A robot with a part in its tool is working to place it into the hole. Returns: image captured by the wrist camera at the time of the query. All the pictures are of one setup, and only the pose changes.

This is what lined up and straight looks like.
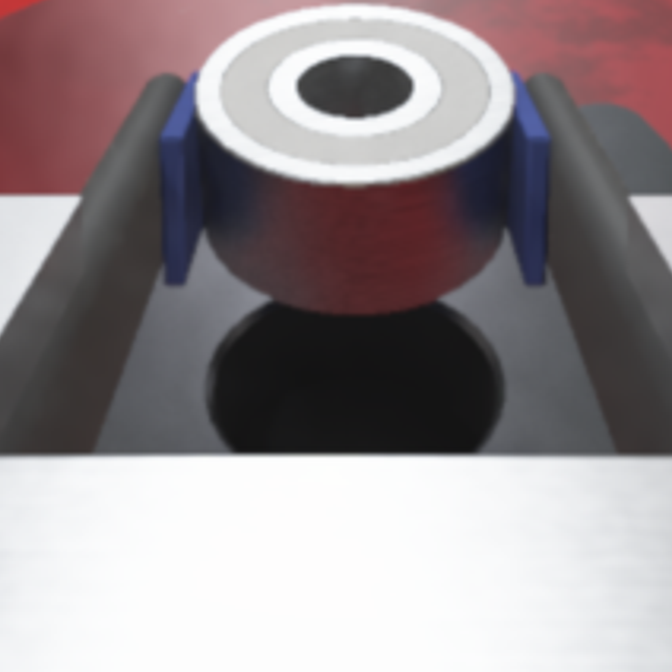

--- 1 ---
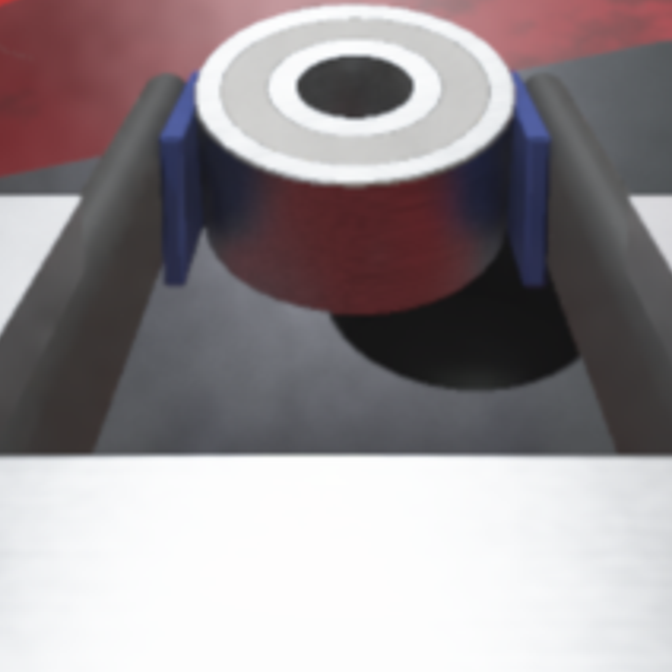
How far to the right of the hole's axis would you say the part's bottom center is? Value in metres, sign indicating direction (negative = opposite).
-0.0136
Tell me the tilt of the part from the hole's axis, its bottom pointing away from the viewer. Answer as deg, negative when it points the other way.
0
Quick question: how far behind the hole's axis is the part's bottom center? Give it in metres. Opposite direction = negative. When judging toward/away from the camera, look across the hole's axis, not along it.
-0.0127
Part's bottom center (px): (355, 210)
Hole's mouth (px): (466, 286)
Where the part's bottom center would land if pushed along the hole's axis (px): (355, 352)
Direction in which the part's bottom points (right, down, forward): [0.00, 0.85, 0.52]
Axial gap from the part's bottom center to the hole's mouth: 0.0217 m

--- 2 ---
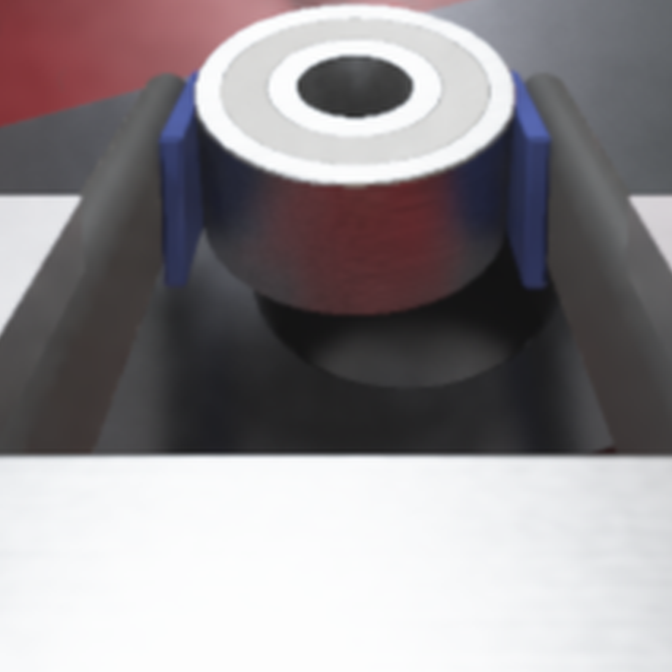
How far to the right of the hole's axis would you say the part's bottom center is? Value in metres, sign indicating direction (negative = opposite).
-0.0057
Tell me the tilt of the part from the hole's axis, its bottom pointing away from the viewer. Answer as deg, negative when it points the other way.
-7
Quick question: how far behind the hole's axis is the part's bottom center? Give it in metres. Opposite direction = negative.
-0.0008
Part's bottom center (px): (355, 210)
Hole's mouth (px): (407, 262)
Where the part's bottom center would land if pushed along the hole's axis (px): (359, 270)
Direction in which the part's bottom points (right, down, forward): [0.00, 0.85, 0.52]
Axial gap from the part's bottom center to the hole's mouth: 0.0099 m

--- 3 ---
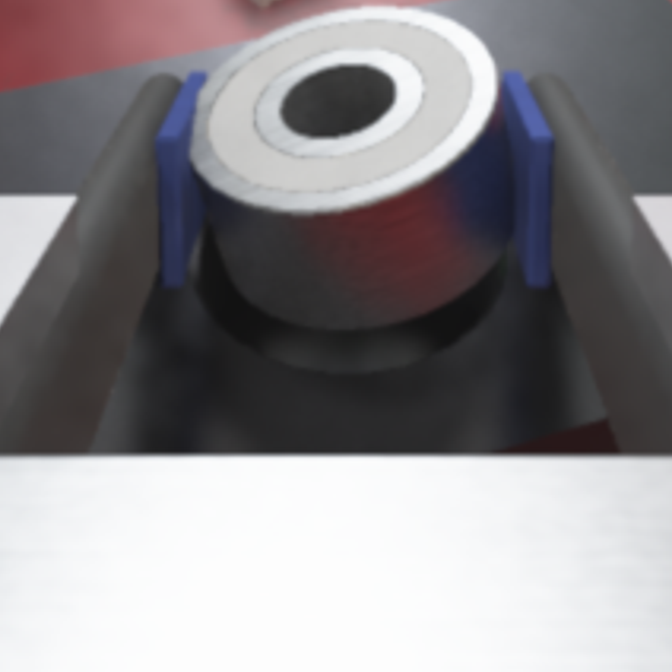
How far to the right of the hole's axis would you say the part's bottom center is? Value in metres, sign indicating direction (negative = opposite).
0.0024
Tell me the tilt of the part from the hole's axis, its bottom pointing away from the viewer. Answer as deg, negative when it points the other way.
0
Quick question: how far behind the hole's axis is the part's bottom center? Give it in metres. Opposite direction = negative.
-0.0001
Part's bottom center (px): (369, 215)
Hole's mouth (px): (348, 251)
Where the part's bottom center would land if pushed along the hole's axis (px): (369, 252)
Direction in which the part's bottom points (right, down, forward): [0.20, 0.80, 0.57]
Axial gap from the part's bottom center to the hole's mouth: 0.0057 m

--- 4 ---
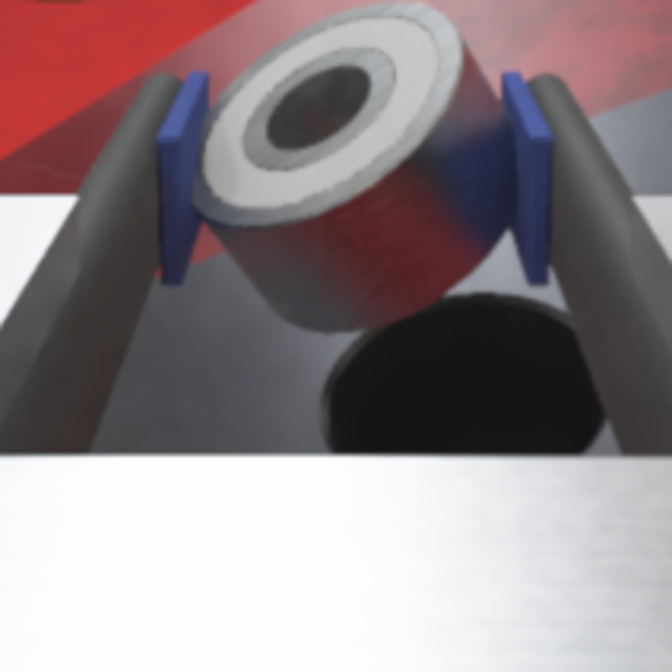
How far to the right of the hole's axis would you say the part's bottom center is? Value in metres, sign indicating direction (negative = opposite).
-0.0046
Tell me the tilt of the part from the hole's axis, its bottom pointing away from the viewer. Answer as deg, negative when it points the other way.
3
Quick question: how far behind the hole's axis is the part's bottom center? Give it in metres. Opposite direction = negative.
-0.0013
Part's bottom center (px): (389, 212)
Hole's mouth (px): (464, 390)
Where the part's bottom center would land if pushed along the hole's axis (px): (429, 404)
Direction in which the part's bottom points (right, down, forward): [0.47, 0.73, 0.50]
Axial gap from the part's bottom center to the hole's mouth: 0.0299 m

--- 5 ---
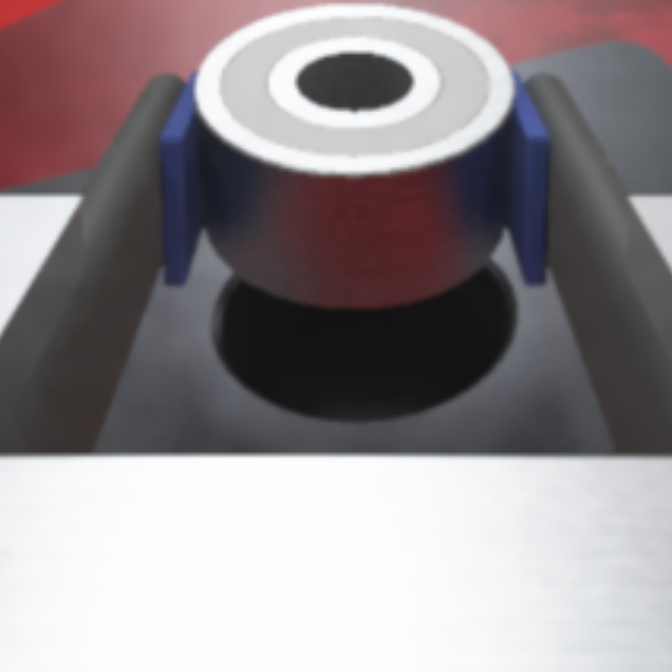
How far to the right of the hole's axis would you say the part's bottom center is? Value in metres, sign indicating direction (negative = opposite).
-0.0002
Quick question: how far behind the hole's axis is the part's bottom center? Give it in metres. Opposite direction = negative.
-0.0021
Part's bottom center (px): (355, 208)
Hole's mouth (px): (364, 310)
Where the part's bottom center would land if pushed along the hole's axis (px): (363, 322)
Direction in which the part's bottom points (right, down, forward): [0.00, 0.87, 0.49]
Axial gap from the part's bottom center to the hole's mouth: 0.0168 m

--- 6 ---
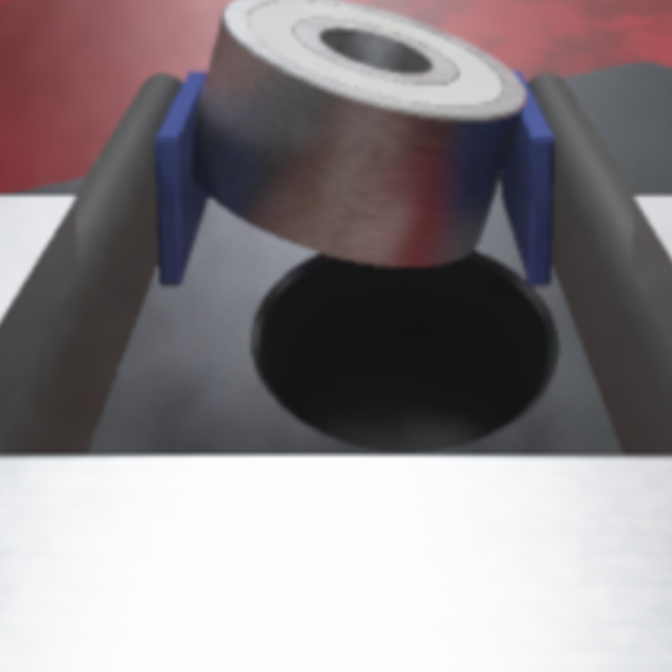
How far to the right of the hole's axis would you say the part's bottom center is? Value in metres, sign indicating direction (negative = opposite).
-0.0080
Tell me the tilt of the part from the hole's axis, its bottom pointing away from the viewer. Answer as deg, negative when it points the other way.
-15
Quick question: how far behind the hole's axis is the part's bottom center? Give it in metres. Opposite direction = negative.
0.0001
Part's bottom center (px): (335, 189)
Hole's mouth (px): (404, 334)
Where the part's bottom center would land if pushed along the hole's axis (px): (336, 333)
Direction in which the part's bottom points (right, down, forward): [-0.26, 0.92, 0.28]
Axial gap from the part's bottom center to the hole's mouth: 0.0216 m

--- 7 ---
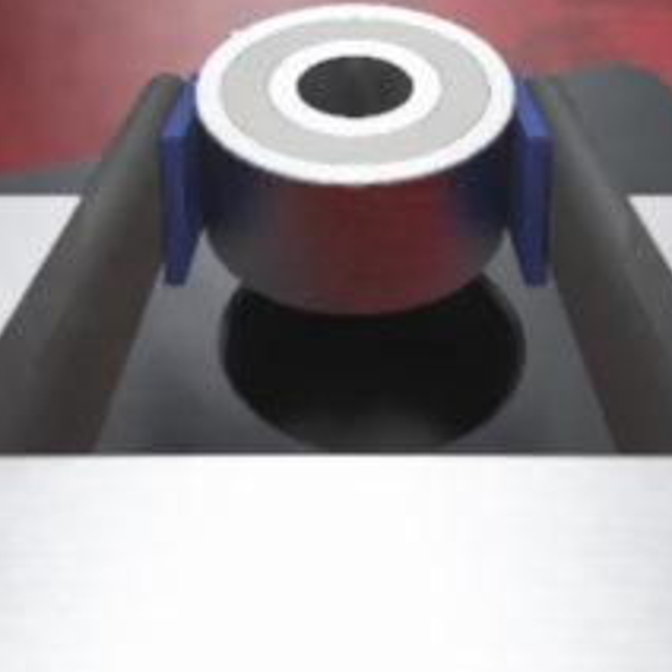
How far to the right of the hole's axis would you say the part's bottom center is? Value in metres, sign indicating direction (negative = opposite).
-0.0027
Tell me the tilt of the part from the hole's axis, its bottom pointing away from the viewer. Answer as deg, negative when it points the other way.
-1
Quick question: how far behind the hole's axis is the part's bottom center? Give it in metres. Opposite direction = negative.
0.0010
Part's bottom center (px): (355, 210)
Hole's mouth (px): (372, 336)
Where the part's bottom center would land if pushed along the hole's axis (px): (349, 329)
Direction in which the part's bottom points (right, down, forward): [0.00, 0.85, 0.52]
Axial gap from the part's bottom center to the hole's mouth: 0.0183 m
